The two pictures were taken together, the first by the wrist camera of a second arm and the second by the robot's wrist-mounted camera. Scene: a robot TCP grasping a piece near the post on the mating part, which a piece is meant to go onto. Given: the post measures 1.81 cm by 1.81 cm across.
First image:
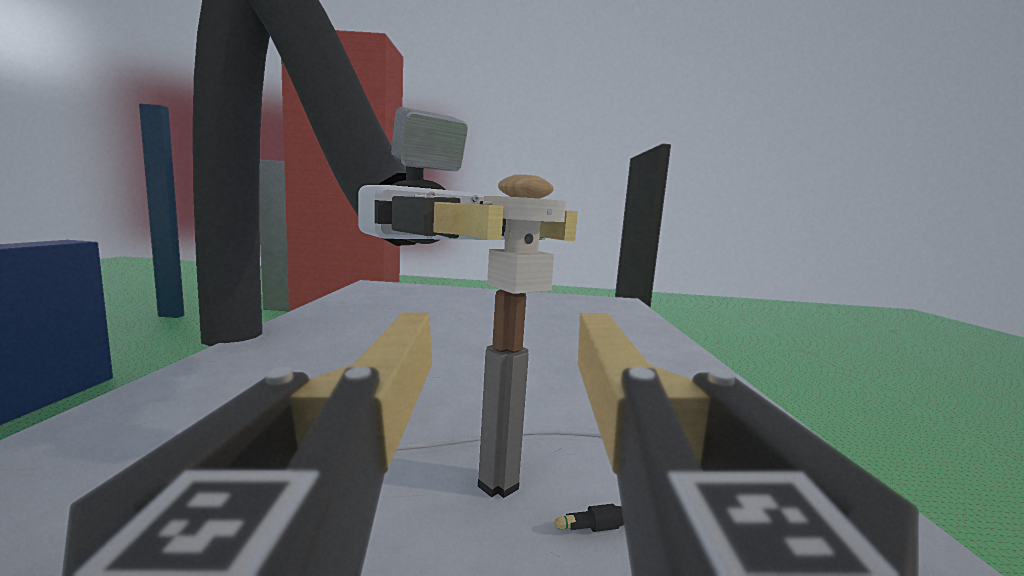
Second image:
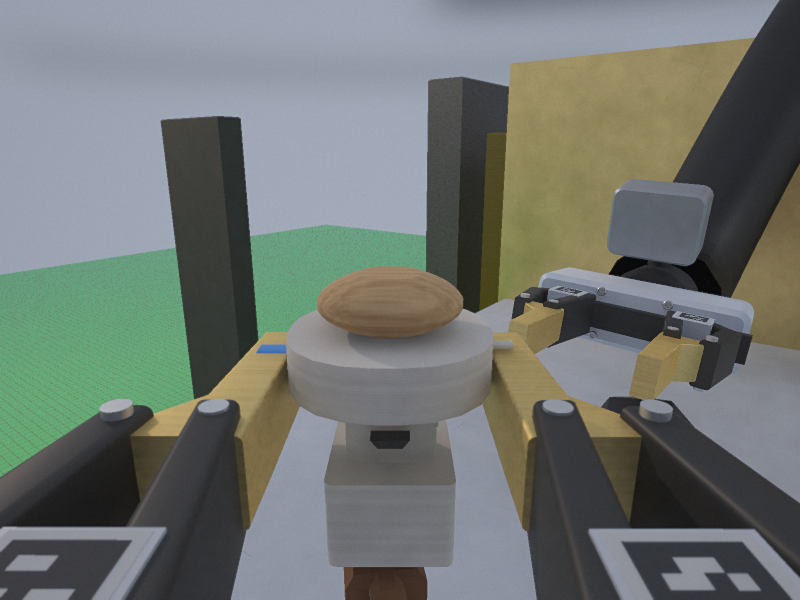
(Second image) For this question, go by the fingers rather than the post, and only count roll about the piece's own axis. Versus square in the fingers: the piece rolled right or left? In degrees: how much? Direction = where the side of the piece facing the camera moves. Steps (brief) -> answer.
Across its lower end, its midline runs from x=334, y=524 to x=448, y=524
Square in the fingers, that would run from x=334, y=524 to x=448, y=524
So it's rolled about 0°
Answer: 0°
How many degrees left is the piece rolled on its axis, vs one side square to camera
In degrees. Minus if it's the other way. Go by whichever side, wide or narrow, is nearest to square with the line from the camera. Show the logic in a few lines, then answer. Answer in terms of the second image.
Across its lower end, its midline runs from x=334, y=524 to x=448, y=524
Square to the camera, that would run from x=334, y=525 to x=448, y=523
So it's rolled about 1° left
Answer: 1
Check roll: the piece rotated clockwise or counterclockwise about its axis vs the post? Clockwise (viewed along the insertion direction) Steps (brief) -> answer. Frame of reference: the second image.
Across its lower end, its midline runs from x=334, y=524 to x=448, y=524
Matched to the post, that would run from x=334, y=530 to x=447, y=518
So it's rolled about 9° clockwise
Answer: Clockwise
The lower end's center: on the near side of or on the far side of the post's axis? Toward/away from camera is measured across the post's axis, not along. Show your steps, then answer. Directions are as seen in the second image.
The second image: lower end at x=391, y=524, post at x=384, y=565
The first image: lower end at x=518, y=287, post at x=511, y=290
Let g be the gap along the axis, d the offset away from the second image's camera, and s the offset to the right in the second image
s ≈ 1.7 mm
In the second image it looks 8.8 mm out along the axis: 0.73 g + 0.68 d - 0.01 s = 8.8
In the first image it looks 1.9 mm out along the axis: 0.98 g - 0.15 d - 0.12 s = 1.9
Solving: g = 3.5 mm, d = 9.2 mm
Answer: Far side
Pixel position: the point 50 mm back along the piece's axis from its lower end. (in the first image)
x=525, y=197
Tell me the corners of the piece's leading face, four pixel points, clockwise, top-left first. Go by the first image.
x=485, y=284, x=523, y=282, x=552, y=290, x=513, y=293
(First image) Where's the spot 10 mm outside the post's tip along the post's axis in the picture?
x=512, y=273
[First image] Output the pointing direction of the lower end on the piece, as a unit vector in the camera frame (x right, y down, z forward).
[-0.06, 0.98, 0.18]
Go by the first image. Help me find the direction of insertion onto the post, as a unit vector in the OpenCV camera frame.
[-0.06, 0.98, 0.18]
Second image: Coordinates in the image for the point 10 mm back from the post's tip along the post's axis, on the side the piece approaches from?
x=384, y=527
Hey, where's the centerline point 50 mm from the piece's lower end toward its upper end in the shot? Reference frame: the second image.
x=390, y=325
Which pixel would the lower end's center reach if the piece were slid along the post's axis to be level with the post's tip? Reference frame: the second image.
x=391, y=536
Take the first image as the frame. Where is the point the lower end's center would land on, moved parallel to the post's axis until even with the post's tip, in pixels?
x=518, y=293
